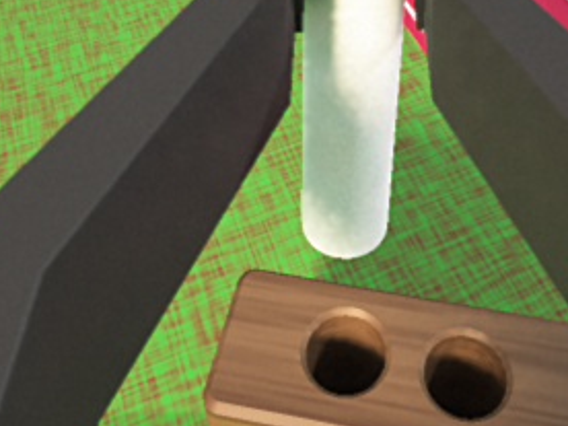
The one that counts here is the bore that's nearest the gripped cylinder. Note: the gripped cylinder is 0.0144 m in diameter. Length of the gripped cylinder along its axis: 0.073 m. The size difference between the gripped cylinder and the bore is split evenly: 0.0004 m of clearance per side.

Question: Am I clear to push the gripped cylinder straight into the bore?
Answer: Not yet. Swing the gripped cylinder's top 2° to the left, pivoting on its leading end. Move the gripped cylinder 3.3 mm nearer to the camera. Then push it straight in.
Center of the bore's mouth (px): [345, 350]
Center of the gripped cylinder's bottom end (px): [344, 220]
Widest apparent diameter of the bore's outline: 81 px
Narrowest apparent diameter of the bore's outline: 80 px
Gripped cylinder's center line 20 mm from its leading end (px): [348, 136]
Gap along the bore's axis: 34.0 mm
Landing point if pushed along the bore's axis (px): [346, 333]
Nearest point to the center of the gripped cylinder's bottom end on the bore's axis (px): [343, 237]
